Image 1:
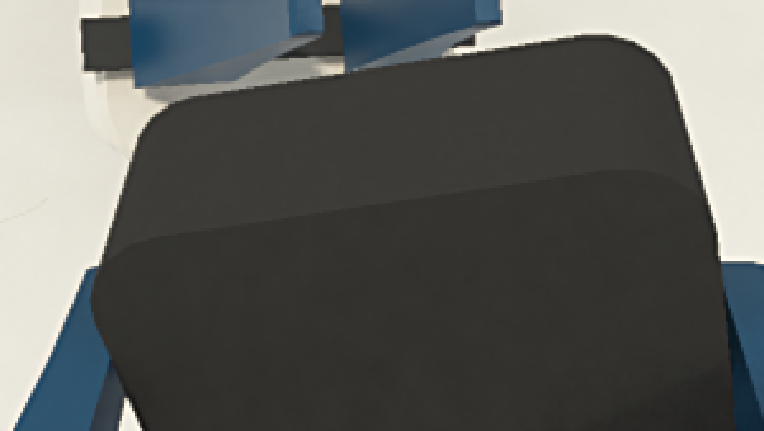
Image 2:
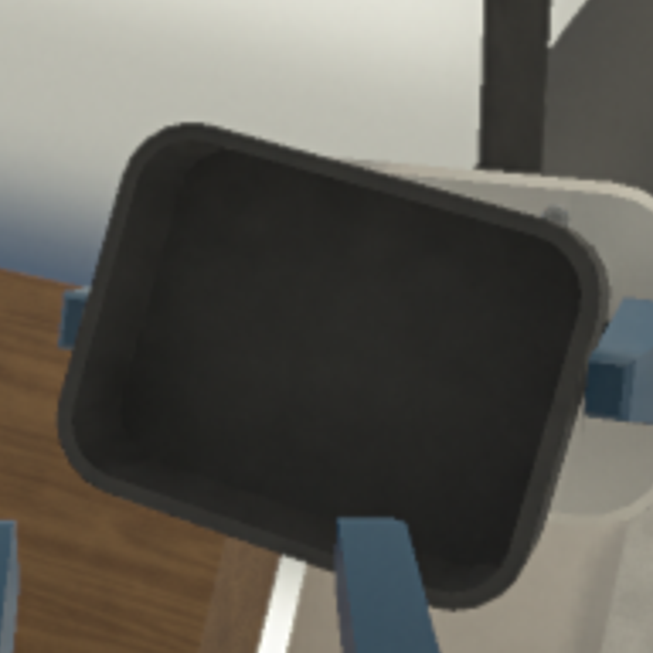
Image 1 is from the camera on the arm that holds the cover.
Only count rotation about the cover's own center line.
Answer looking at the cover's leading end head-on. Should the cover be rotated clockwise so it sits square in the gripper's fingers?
No

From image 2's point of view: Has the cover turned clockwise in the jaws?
Yes

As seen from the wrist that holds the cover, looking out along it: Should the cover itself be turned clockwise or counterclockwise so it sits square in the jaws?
Clockwise
